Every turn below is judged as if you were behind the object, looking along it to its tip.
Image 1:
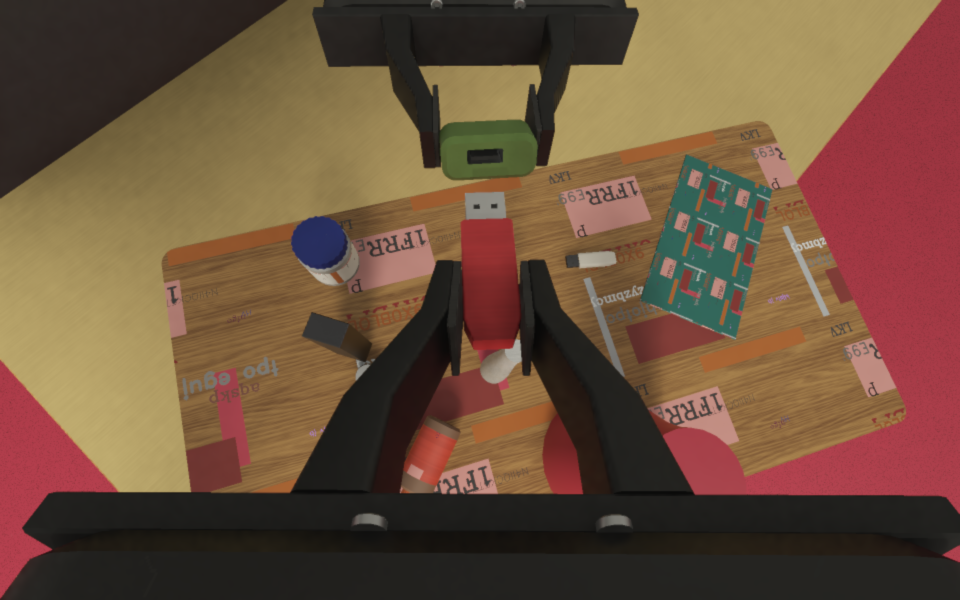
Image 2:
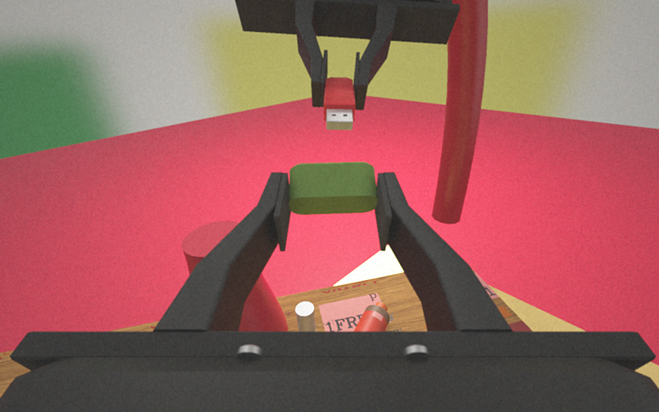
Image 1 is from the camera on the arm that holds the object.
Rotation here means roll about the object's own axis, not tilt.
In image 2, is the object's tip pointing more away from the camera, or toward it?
Toward

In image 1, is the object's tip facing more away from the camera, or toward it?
Away
